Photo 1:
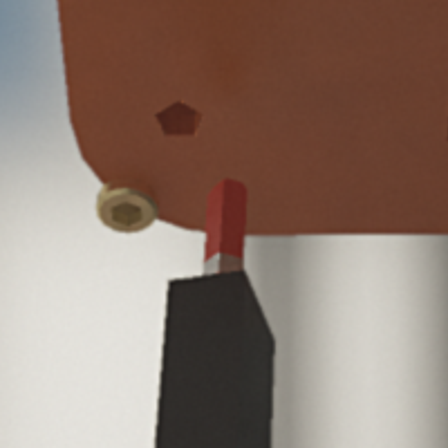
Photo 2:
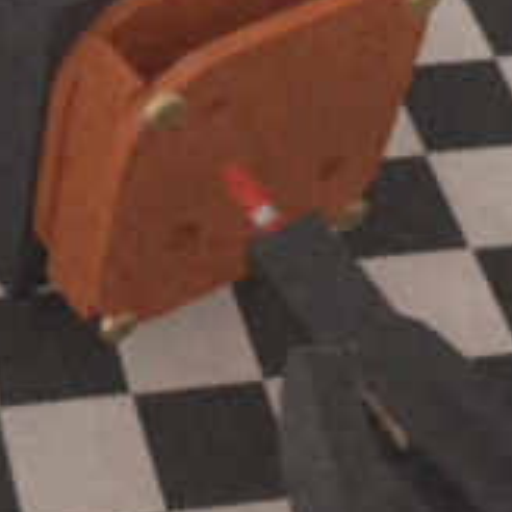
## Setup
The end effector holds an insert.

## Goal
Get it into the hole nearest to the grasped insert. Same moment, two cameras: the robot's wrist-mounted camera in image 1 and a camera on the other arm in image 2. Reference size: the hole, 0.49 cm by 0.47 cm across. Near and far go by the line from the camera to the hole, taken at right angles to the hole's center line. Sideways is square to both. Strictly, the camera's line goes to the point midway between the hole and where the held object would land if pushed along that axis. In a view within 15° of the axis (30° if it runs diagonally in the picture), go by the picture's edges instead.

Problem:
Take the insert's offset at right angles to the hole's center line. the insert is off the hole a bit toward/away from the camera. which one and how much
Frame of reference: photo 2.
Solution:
away, 3.0 mm
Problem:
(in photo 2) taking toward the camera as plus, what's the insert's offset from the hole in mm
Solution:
-3.0 mm
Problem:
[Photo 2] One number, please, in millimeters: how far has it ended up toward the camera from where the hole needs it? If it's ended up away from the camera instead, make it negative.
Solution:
-3.0 mm
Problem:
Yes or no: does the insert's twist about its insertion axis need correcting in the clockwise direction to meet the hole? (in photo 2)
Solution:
Yes
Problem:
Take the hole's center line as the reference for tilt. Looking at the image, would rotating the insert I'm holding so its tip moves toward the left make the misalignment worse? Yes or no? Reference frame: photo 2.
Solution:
No
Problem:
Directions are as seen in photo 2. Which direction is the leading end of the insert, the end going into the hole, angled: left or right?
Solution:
right
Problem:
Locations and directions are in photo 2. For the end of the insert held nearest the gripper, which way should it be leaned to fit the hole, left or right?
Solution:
right
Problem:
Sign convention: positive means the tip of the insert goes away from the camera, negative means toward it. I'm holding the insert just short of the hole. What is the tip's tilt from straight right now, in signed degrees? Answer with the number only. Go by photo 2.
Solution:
6
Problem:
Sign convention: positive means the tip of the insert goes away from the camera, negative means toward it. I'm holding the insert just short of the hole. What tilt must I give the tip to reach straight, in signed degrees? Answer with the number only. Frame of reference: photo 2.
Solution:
-6
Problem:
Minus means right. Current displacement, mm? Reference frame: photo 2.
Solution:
4.9 mm
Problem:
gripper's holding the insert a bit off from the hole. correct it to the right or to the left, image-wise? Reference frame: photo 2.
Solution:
to the right
